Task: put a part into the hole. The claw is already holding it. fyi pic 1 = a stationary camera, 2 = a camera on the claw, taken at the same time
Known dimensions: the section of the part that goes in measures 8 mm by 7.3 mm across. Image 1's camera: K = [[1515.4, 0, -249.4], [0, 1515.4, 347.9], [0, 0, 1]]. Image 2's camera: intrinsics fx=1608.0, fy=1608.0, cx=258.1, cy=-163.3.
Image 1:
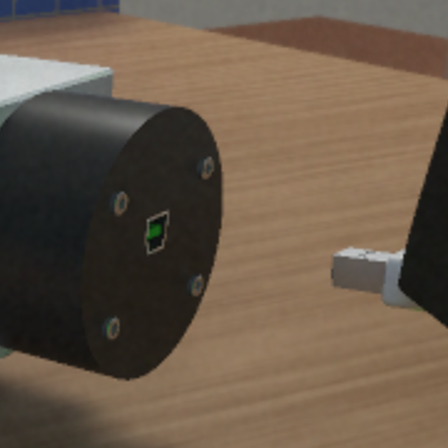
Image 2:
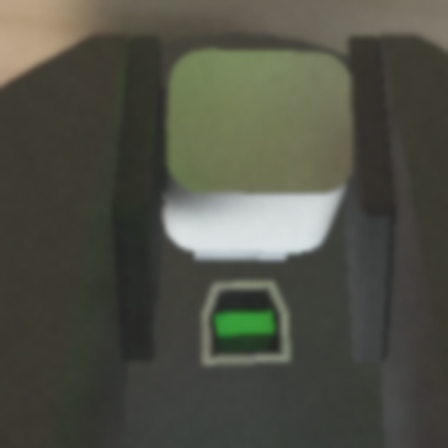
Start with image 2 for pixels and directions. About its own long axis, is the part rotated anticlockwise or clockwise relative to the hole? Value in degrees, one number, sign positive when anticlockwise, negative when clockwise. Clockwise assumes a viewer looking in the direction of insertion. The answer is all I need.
-3

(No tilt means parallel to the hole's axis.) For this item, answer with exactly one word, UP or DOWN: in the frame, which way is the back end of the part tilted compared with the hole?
DOWN

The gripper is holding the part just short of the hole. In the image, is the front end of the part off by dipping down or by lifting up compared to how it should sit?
up

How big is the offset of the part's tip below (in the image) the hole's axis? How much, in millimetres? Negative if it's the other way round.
-0.3
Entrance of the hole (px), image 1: (156, 233)
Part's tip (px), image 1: (338, 267)
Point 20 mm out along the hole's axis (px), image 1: (237, 249)
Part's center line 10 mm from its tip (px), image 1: (385, 274)
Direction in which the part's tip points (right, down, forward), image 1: [-0.73, -0.18, 0.66]
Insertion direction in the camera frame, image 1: [-0.73, -0.23, 0.65]
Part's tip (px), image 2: (240, 217)
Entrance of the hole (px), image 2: (245, 321)
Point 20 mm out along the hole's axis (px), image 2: (254, 279)
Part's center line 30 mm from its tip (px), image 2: (259, 127)
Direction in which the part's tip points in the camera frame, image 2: [-0.06, 0.44, 0.90]
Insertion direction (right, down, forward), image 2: [-0.06, 0.48, 0.88]
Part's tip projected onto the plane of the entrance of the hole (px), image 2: (222, 318)
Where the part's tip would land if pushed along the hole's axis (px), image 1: (161, 232)
